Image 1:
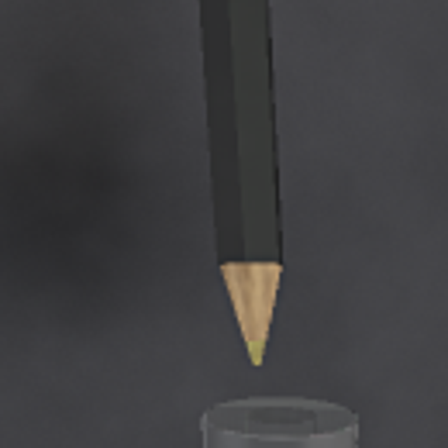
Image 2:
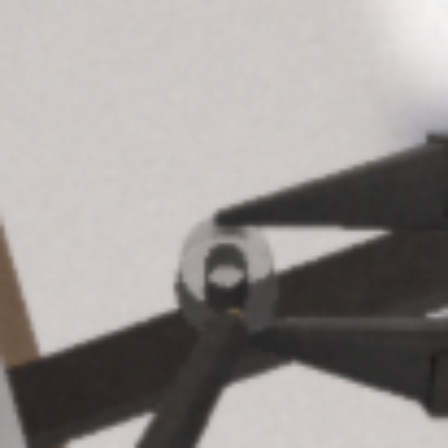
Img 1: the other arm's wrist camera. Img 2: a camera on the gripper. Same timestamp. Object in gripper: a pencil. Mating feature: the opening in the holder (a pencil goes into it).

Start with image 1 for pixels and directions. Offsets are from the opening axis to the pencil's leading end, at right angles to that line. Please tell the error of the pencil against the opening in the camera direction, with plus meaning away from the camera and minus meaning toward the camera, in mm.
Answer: -2 mm

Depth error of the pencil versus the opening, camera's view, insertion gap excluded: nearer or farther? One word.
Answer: nearer

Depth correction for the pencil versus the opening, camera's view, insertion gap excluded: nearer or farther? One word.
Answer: farther

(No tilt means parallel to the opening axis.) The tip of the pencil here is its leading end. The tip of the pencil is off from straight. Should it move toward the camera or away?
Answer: away

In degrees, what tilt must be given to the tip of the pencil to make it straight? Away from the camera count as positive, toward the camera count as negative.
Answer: +10°

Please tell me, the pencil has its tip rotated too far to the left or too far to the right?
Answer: Too far to the right.

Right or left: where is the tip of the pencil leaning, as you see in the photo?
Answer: right

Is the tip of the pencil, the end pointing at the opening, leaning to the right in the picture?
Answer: Yes

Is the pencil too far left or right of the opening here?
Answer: left

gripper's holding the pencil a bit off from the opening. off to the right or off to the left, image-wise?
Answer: to the left
